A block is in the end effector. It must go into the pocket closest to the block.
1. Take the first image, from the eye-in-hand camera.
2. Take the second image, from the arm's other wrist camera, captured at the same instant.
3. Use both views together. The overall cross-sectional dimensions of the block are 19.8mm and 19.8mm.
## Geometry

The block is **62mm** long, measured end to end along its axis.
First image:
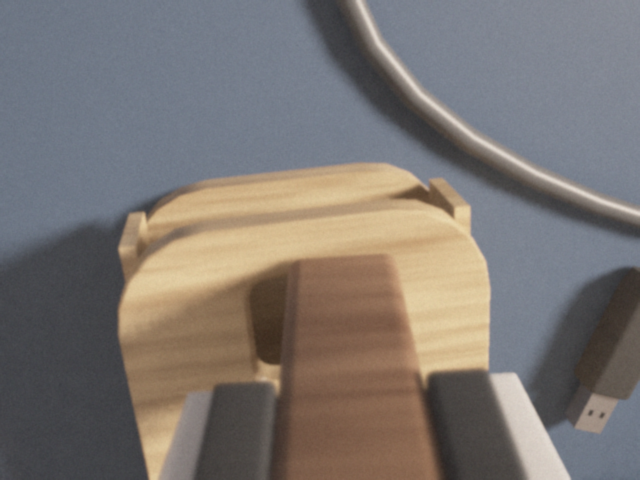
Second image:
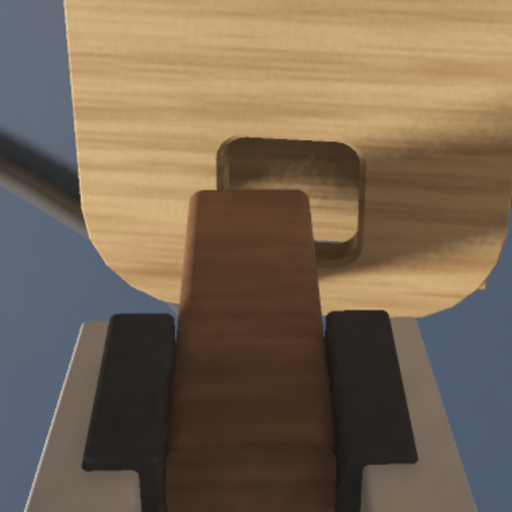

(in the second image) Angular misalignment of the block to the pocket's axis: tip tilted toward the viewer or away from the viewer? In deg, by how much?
2° away
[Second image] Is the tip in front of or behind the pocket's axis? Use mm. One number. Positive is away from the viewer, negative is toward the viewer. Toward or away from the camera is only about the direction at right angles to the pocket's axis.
7.3
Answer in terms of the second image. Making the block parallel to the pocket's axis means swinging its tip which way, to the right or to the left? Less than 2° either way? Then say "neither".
right
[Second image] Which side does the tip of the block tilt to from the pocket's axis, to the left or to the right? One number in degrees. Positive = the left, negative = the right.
8
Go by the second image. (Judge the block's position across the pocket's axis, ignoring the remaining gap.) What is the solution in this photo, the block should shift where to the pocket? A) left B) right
B
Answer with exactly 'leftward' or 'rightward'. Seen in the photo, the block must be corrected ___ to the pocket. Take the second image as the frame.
rightward
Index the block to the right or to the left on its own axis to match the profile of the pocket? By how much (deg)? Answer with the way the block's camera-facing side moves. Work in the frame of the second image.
0°
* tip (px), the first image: (345, 303)
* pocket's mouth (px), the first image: (311, 329)
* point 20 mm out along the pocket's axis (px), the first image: (326, 387)
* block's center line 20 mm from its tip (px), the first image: (349, 363)
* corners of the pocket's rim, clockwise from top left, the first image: (246, 284), (366, 269), (371, 370), (259, 386)
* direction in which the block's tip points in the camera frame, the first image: [0.00, -0.40, 0.92]
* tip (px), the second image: (249, 241)
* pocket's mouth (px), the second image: (290, 203)
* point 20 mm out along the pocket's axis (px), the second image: (276, 268)
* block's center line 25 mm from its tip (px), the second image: (250, 328)
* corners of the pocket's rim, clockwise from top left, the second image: (221, 138), (360, 146), (355, 264), (224, 256)
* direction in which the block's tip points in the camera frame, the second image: [-0.05, -0.44, 0.90]
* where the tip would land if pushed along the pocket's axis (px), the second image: (252, 232)
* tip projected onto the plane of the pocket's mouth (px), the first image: (342, 296)
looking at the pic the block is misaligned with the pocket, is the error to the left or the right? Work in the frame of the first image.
to the right
